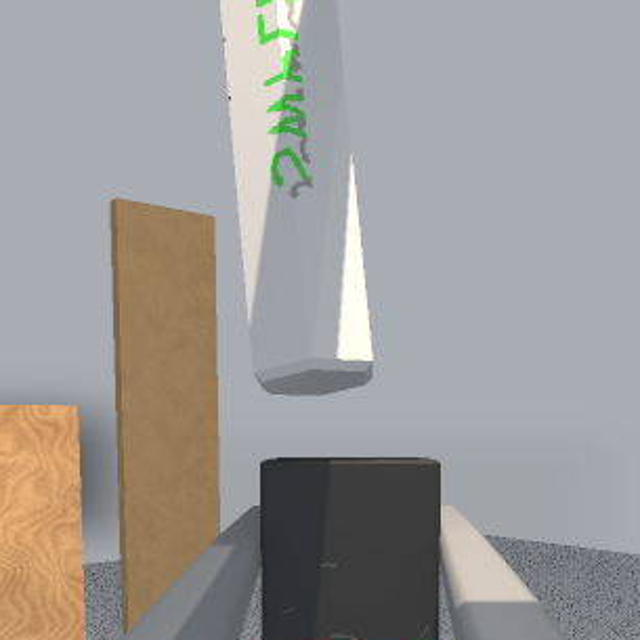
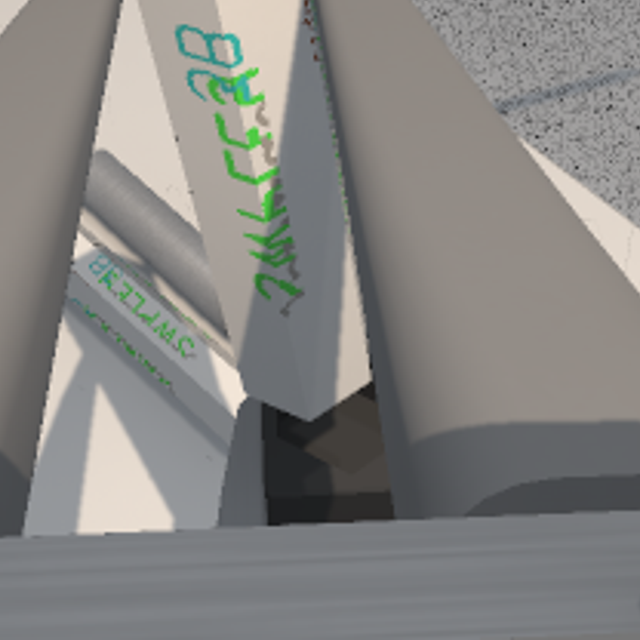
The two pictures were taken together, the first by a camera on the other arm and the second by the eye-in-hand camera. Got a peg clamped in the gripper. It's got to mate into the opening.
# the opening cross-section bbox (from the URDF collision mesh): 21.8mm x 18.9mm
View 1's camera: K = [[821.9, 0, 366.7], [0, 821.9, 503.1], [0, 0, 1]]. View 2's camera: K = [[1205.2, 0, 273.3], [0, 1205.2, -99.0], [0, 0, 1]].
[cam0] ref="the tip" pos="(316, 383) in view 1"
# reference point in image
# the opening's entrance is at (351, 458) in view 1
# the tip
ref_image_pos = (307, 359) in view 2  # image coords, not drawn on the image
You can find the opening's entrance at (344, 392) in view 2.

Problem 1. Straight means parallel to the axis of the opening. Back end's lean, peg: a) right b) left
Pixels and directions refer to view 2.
b
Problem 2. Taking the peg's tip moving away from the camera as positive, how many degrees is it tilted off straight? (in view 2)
-9°
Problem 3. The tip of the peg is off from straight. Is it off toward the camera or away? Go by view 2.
toward
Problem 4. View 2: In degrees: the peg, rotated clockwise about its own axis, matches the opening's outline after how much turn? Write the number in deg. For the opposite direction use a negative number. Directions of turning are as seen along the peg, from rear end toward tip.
0
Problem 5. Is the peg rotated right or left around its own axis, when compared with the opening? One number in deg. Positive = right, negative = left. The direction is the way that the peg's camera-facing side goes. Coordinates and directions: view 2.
0
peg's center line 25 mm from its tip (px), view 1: (299, 212)
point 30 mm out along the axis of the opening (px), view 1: (351, 241)
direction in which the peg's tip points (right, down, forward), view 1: [0.10, 0.99, -0.09]
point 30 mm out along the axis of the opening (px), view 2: (346, 287)
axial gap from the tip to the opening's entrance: 10.5 mm
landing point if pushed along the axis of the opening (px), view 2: (308, 393)
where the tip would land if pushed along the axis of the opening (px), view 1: (316, 458)
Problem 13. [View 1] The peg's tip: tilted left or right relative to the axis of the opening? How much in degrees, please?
5° right
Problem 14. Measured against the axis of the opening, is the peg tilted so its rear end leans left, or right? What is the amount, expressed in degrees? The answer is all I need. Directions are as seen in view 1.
5° left
